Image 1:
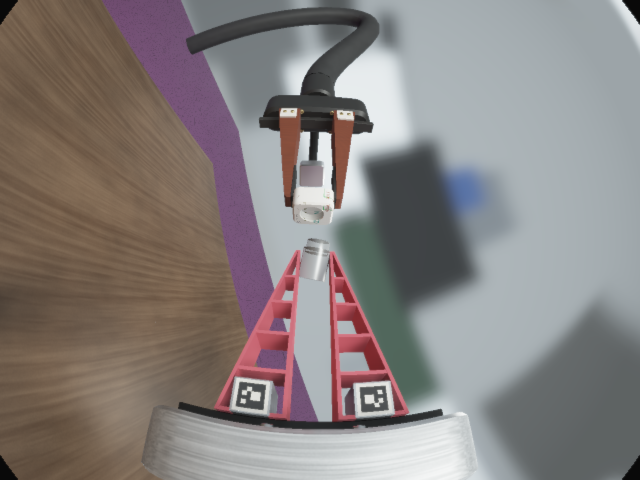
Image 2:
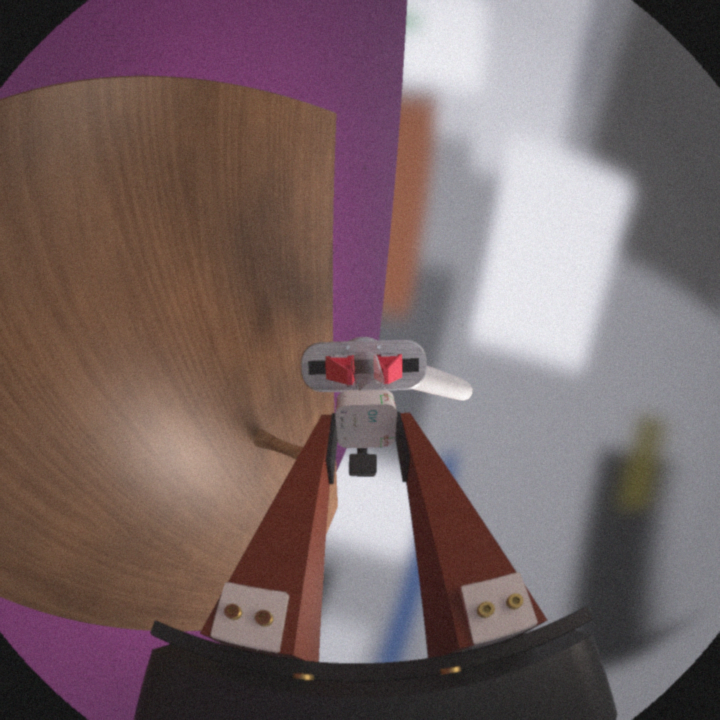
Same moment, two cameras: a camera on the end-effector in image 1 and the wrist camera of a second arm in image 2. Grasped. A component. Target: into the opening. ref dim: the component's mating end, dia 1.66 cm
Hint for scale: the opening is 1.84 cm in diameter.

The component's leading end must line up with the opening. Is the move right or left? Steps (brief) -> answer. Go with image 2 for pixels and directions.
Tip at (372, 391), opening at (364, 411)
Gap along the axis ≈ 23.8 mm
Pushed straight in, it lands at (374, 411)
Its miss has a component of 10.4 px right
Scale that way ≈ 1.73 px/mm
Offset = 10.4 / 1.73 = 6.0 mm
So: Left
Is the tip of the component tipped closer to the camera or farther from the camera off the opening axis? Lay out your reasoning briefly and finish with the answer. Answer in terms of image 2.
Tip at (372, 391)
20 mm back along its center line: (366, 369)
If it were straight, that would be at (370, 376)
The difference has a component of 8.5 px closer to the camera
At about 1.26 px/mm, that's 8.5 / 1.26 = 6.7 mm
Its back end leans asin(6.7 / 20) = 20° that way, so its tip points farther from the camera
So: Farther
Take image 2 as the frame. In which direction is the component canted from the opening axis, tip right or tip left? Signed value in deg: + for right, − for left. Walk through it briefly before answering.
Tip at (372, 391)
20 mm back along its center line: (366, 369)
If it were straight, that would be at (370, 376)
The difference has a component of 3.6 px left
At about 1.41 px/mm, that's 3.6 / 1.41 = 2.6 mm
Its back end leans asin(2.6 / 20) = 7° that way, so its tip points right
So: +7
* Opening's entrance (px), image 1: (311, 214)
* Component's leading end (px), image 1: (318, 241)
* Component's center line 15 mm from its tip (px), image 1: (314, 261)
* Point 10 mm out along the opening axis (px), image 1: (311, 225)
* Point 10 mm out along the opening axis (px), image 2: (363, 402)
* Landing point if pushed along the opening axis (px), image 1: (319, 214)
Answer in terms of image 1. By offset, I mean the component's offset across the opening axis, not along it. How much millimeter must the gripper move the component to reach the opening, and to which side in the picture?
6.0 mm to the left
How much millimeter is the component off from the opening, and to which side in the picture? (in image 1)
6.0 mm to the right
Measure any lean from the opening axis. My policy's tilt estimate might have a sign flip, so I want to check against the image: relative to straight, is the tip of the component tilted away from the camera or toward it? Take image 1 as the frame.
The tip is tilted toward the camera.
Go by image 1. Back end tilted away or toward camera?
away
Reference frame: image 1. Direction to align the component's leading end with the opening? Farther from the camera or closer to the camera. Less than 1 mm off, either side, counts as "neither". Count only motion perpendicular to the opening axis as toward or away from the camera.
neither
